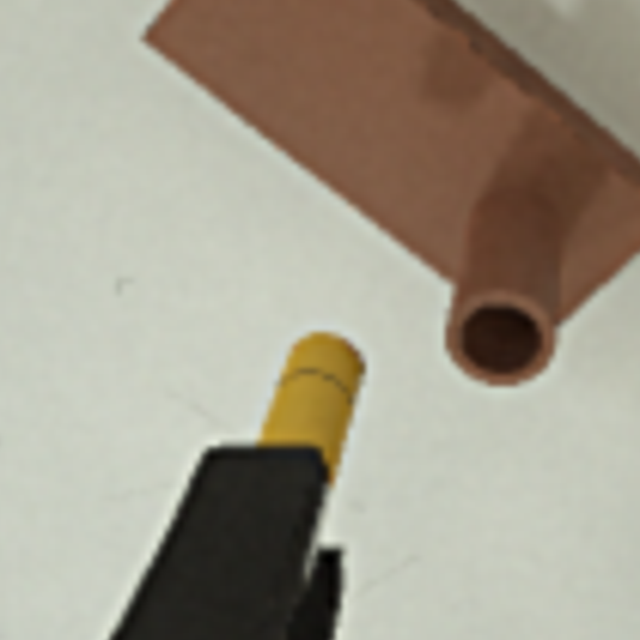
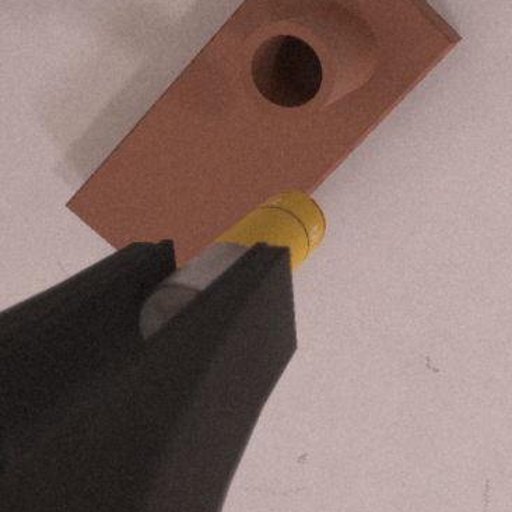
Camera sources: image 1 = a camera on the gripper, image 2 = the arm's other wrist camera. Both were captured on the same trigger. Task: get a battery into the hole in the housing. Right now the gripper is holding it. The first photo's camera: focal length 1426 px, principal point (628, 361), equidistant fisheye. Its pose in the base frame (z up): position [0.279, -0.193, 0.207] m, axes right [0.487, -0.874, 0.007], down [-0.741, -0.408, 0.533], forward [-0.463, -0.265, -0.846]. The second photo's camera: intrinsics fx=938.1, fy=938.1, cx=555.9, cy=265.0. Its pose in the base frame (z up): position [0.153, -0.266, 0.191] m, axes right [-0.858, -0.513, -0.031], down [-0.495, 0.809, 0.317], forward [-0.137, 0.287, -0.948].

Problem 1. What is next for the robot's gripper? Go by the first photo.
Move the battery 22 mm right and 7 mm toward the camera. Then push it straight in.
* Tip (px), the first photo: (326, 363)
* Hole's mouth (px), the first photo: (500, 339)
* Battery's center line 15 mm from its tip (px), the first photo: (306, 427)
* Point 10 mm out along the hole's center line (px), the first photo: (495, 379)
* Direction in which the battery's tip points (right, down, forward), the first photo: [-0.01, -0.53, 0.85]
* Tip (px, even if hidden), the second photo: (293, 221)
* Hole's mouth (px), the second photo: (286, 71)
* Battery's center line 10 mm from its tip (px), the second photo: (274, 240)
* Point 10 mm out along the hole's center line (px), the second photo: (265, 79)
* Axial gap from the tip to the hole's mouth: 4 mm
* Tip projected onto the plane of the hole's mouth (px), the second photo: (301, 214)
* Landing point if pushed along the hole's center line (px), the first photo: (331, 347)
